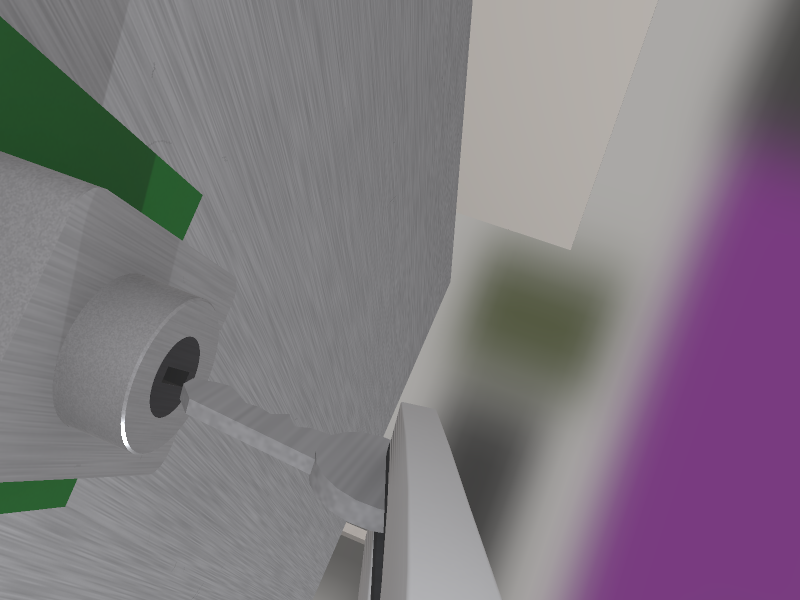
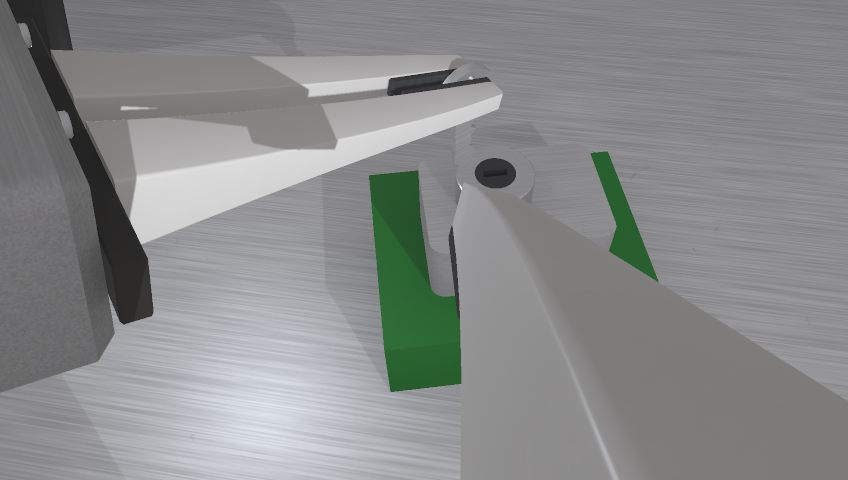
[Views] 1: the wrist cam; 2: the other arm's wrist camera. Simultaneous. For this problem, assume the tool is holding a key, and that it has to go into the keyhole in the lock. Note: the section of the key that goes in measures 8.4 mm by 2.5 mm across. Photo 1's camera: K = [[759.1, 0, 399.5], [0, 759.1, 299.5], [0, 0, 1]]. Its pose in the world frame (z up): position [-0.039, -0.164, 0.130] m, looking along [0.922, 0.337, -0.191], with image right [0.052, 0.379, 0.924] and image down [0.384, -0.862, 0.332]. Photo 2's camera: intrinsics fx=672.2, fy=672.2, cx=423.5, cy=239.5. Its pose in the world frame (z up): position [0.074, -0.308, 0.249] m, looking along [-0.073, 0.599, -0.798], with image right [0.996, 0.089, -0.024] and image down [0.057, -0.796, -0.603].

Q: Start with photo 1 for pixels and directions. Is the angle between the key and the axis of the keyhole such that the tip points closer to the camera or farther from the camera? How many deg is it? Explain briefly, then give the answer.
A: If it were straight, the key would be seen about 67° from end-on
It's seen about 67° from end-on
Its tail end leans 67 - 67 = 0°
So: 0°
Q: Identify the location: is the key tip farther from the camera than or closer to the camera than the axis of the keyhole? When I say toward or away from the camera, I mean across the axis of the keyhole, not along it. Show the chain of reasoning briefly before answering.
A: Photo 1: tip at [186, 388], keyhole at [175, 377]
Photo 2: tip at [463, 162], keyhole at [495, 173]
Let g be the gap along the axis, d the offset away from photo 1's camera, and s the offset downward in photo 1
s ≈ 1.0 mm
In photo 1 it looks 2.1 mm out along the axis: 0.91 g + 0.41 d = 2.1
In photo 2 it looks -11.2 mm across the axis (right is positive): 0.98 d + 0.18 s = -11.2
Solving: g = 7.5 mm, d = -11.6 mm
So: Closer
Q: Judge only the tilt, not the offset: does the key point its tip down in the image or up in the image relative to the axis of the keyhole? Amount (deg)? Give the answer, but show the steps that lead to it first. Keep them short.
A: Tip at [186, 388]
30 mm back along its center line: [364, 473]
If it were straight, that would be at [368, 462]
The difference has a component of 12.4 px down in the image
At about 7.18 px/mm, that's 12.4 / 7.18 = 1.7 mm
Its tail end leans asin(1.7 / 30) = 3° that way, so its tip points up in the image
So: Up, 3°
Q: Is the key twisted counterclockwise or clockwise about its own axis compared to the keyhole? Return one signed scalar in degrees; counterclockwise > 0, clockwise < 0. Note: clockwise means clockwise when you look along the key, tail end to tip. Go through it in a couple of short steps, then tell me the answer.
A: Across its tip, its midline runs from [184, 395] to [188, 380]
Matched to the keyhole, that would run from [182, 396] to [190, 380]
So it's rolled about 26° counterclockwise
So: 26
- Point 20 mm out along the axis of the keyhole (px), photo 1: [282, 420]
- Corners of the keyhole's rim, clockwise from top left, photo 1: [168, 366], [189, 372], [182, 387], [161, 382]
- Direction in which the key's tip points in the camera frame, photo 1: [-0.90, -0.38, 0.20]
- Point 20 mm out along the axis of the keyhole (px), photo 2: [499, 131]
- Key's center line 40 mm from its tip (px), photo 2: [466, 72]
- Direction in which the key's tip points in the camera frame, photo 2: [0.02, 0.56, 0.83]
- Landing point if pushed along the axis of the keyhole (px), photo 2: [462, 177]
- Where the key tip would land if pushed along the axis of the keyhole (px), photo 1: [143, 370]
